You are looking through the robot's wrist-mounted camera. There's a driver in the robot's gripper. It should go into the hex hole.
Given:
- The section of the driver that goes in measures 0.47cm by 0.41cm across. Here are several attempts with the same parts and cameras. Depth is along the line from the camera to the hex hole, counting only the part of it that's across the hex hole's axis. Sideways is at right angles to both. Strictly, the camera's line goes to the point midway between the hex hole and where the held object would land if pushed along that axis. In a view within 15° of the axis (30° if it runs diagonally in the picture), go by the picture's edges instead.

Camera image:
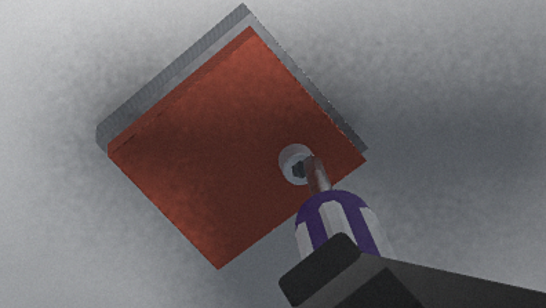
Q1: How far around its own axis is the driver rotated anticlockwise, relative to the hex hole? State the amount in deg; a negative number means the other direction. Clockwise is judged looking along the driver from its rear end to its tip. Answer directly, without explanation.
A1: 0

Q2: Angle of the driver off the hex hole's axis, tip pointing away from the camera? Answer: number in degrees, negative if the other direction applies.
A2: 4

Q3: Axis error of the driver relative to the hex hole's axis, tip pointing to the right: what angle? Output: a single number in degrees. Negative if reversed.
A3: 4

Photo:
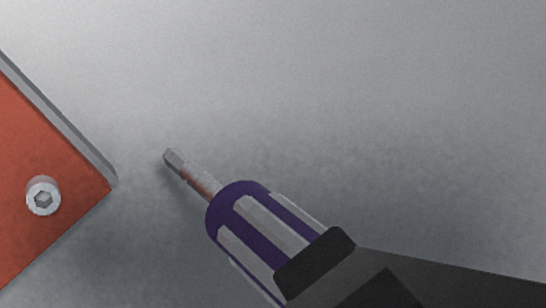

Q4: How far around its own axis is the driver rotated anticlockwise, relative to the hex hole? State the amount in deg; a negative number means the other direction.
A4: 11

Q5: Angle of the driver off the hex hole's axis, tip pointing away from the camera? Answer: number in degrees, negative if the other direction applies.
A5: -10

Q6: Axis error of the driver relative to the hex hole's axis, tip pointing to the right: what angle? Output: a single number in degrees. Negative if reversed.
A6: -10

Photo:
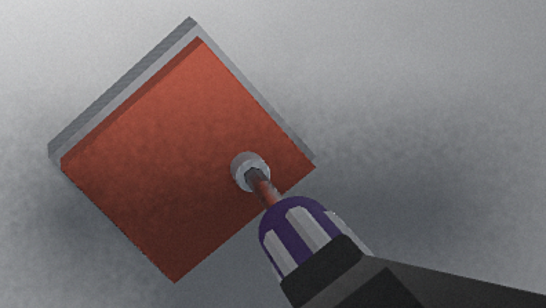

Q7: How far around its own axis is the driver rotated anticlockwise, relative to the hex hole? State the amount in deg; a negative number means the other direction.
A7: 0

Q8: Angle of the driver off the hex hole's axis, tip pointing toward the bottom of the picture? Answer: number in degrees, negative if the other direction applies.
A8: 0

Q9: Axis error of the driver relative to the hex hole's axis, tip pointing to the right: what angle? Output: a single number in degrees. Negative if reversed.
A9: 0
